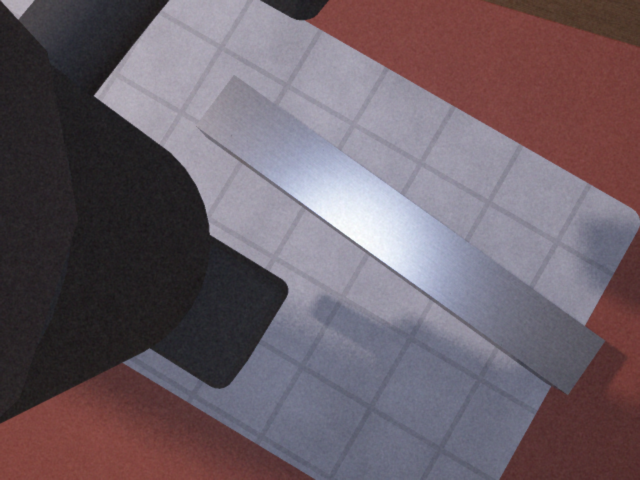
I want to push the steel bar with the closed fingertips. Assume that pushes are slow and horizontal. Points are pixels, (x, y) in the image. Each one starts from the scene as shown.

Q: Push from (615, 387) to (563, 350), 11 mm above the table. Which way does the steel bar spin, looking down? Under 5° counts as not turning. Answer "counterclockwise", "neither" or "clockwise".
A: neither

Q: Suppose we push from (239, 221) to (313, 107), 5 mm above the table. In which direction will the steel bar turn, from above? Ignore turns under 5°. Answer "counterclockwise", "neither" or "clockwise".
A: clockwise

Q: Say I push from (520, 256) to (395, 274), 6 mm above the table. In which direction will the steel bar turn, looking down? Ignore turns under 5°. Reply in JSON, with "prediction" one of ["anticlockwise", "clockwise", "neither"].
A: {"prediction": "clockwise"}

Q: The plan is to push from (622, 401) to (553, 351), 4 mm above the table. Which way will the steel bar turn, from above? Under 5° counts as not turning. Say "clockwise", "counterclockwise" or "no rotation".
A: no rotation

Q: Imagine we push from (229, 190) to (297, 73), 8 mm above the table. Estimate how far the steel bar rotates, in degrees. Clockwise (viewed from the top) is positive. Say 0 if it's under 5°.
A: 25

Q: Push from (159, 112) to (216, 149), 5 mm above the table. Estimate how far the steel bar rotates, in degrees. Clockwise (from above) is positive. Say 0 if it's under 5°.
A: 0

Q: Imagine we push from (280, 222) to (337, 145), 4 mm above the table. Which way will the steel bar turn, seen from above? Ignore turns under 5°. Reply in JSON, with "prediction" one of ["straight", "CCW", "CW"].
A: {"prediction": "CW"}

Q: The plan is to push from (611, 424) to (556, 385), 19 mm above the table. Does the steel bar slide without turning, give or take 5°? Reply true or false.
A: true

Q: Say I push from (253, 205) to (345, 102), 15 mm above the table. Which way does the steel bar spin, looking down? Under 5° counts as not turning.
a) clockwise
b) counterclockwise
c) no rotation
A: a
